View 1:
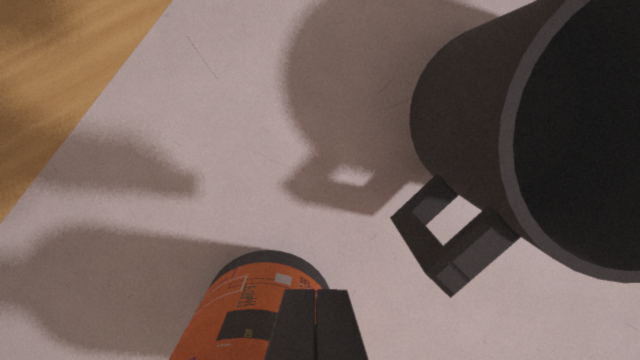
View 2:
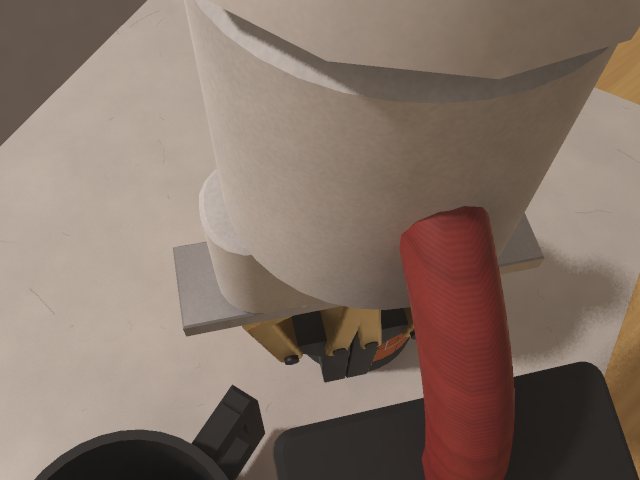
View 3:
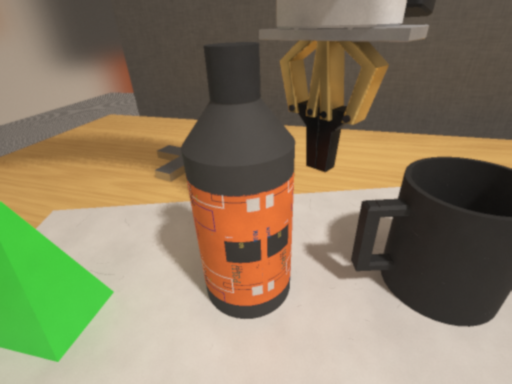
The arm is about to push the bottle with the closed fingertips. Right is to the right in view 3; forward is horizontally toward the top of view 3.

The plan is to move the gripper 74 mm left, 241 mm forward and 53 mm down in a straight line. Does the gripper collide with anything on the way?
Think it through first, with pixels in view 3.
Path of the gripper's tip: (320, 166) to (239, 130)
Height above the table: 91 mm to 38 mm
Nothing is in the way.
Answer: No
